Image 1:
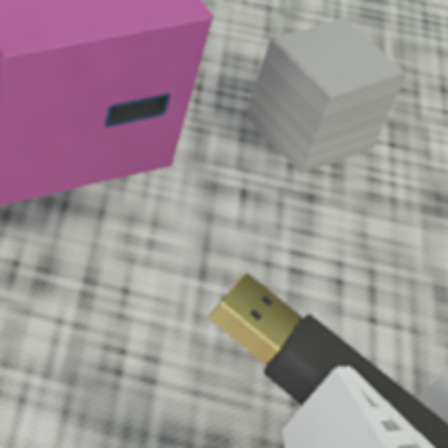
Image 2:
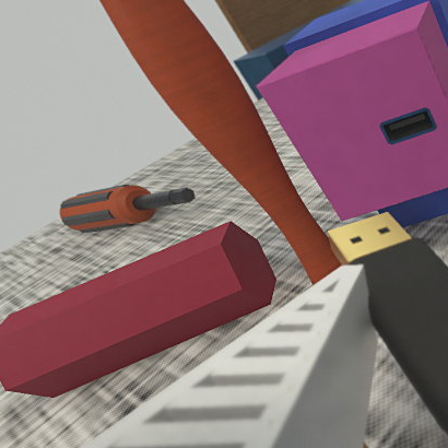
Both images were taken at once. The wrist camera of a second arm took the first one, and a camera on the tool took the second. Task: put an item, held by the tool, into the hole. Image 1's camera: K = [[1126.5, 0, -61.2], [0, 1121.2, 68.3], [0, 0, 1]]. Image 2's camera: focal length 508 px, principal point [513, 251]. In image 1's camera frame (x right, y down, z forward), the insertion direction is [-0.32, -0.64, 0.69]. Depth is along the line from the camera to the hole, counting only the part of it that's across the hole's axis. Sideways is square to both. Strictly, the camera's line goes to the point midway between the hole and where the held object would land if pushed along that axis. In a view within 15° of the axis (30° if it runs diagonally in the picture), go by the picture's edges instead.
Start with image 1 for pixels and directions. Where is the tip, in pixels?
[226, 293]
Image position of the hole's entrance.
[137, 110]
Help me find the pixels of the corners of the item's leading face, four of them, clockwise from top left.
[246, 270], [232, 286], [206, 318], [220, 301]
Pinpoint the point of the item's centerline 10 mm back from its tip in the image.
[275, 333]
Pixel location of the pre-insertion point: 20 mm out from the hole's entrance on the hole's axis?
[185, 182]
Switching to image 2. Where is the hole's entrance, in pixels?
[408, 126]
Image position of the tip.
[360, 230]
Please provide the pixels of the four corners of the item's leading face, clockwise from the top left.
[326, 230], [388, 210], [390, 229], [331, 250]
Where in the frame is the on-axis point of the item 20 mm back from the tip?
[406, 288]
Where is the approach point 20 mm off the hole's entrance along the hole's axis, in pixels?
[397, 160]
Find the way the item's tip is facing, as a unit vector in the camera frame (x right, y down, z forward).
[-0.58, -0.51, 0.64]
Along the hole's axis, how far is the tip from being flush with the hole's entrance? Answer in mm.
44 mm
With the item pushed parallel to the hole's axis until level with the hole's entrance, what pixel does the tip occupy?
[393, 136]
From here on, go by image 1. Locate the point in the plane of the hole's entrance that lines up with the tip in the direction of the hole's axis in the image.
[114, 119]
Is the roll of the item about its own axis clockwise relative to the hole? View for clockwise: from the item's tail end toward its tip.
Yes
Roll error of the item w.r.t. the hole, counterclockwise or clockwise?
Clockwise
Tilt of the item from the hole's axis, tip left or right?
Left
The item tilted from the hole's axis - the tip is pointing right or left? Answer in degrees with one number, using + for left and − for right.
18
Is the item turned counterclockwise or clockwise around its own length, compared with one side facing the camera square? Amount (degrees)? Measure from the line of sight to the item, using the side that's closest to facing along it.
35 deg counterclockwise
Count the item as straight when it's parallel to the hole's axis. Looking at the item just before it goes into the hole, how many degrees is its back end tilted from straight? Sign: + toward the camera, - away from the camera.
-27°
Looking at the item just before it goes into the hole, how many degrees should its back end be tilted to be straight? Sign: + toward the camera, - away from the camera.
+27°
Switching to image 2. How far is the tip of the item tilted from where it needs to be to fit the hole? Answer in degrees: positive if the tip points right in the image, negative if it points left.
-30°
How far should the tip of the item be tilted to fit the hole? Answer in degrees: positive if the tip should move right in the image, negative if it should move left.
+30°
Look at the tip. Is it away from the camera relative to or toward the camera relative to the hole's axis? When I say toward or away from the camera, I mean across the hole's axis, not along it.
Away
